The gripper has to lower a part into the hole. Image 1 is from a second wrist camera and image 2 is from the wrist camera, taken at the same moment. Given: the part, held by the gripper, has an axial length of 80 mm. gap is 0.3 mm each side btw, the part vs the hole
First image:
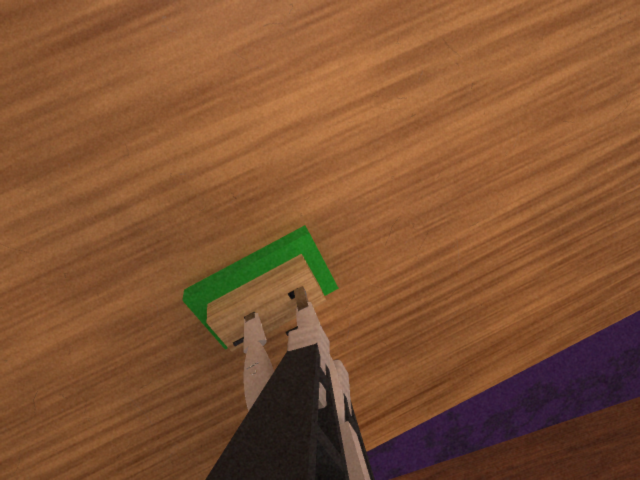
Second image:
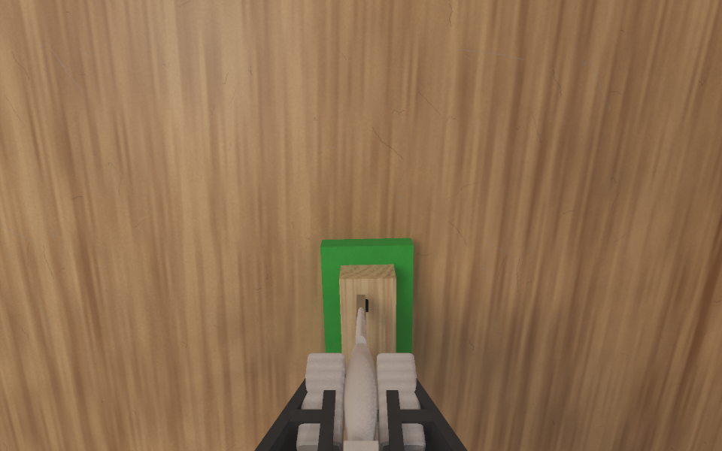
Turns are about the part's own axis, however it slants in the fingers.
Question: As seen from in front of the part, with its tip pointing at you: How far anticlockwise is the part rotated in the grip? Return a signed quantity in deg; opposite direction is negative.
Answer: 0
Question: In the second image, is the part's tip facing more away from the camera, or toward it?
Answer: away
